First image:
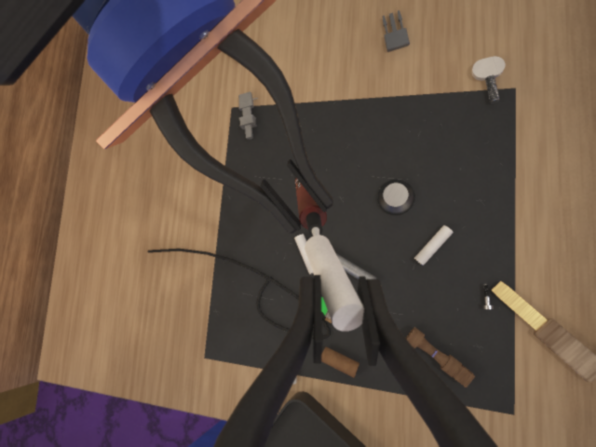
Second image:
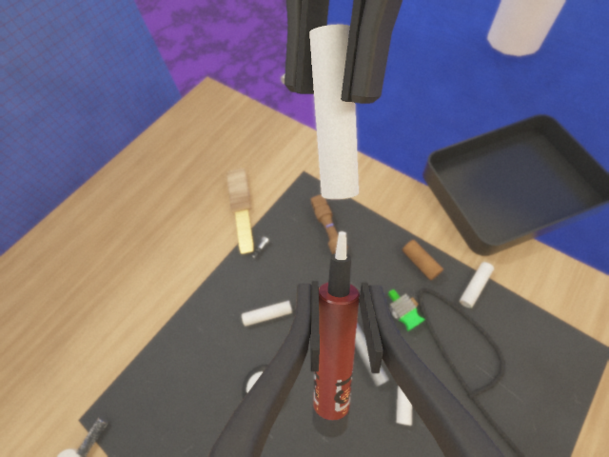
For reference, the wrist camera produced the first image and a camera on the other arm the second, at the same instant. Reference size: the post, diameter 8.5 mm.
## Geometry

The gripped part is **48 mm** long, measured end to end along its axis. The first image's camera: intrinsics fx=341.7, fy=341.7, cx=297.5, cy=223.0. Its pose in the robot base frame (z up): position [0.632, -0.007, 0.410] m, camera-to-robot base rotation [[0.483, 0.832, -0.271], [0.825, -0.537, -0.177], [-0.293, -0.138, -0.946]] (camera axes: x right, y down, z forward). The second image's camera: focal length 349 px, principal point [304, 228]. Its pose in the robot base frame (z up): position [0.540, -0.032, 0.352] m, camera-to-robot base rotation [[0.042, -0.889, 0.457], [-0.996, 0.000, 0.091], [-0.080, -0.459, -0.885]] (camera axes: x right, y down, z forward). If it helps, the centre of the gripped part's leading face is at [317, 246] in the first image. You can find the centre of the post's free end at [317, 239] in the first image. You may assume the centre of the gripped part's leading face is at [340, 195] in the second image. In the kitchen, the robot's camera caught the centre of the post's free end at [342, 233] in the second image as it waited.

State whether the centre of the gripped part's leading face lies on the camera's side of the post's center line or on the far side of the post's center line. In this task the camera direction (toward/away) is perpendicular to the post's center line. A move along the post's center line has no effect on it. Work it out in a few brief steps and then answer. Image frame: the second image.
The second image: leading end at [340, 195], post at [342, 233]
The first image: leading end at [317, 246], post at [317, 239]
Let g be the gap along the axis, d the offset away from the second image's camera, and s the offset to the right in the second image
s ≈ -1.6 mm
In the second image it looks 12.4 mm out along the axis: 0.92 g + 0.39 d = 12.4
In the first image it looks 3.0 mm out along the axis: 0.51 g + 0.8 d + 0.31 s = 3.0
Solving: g = 15.9 mm, d = -5.8 mm
=> Camera's side
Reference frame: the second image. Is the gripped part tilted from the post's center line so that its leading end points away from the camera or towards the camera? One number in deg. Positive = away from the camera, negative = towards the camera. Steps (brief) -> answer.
If it were straight, the gripped part would be seen about 73° from end-on
It's seen about 77° from end-on
Its rear end leans 77 - 73 = 4° away from the camera, so its leading end points towards the camera
=> -4
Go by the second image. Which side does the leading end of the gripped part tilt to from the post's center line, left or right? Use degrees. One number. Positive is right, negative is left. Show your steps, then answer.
Leading end at [340, 195]
30 mm back along its center line: [334, 97]
If it were straight, that would be at [346, 97]
The difference has a component of 11.6 px left
At about 3.36 px/mm, that's 11.6 / 3.36 = 3.5 mm
Its rear end leans asin(3.5 / 30) = 7° that way, so its leading end points right
=> 7
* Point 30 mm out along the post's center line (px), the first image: [323, 274]
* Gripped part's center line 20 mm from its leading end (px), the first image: [328, 270]
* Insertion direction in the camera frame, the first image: [-0.05, -0.46, 0.89]
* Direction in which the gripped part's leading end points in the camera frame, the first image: [-0.18, -0.45, 0.87]
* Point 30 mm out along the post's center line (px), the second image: [347, 149]
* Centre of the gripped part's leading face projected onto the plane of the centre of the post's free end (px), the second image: [337, 239]
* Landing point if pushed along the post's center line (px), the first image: [314, 229]
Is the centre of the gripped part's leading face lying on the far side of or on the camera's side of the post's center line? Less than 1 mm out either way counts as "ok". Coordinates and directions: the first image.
Camera's side
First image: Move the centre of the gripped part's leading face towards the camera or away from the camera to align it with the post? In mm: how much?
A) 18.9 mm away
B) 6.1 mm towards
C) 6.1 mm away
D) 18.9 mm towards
C
